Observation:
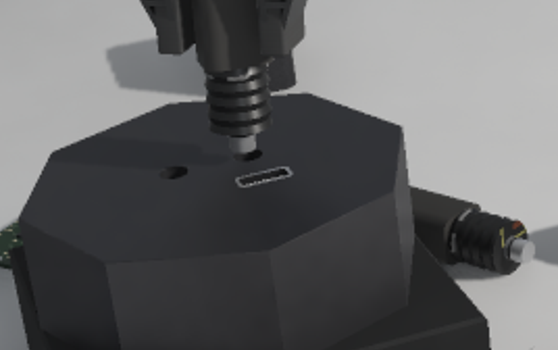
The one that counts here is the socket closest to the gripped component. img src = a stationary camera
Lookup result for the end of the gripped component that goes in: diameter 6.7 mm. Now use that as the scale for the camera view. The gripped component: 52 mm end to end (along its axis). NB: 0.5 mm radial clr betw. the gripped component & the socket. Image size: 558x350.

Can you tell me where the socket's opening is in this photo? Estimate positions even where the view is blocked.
[247, 154]
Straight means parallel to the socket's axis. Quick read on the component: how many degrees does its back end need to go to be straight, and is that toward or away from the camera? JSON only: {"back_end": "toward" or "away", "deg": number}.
{"back_end": "toward", "deg": 4}
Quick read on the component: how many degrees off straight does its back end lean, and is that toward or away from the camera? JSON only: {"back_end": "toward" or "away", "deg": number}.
{"back_end": "away", "deg": 4}
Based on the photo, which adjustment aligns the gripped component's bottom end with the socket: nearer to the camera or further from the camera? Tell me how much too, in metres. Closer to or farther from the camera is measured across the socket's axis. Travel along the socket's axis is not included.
Further, 0.0043 m
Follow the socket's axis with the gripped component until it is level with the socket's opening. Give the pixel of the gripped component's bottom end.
[244, 162]
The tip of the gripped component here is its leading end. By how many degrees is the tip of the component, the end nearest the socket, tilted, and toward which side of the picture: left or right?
3° to the left
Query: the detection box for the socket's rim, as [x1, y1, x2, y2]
[233, 148, 262, 161]
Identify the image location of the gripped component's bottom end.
[242, 148]
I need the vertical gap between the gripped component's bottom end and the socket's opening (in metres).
0.0038 m
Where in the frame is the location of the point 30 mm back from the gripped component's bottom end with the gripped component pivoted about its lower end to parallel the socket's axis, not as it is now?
[226, 38]
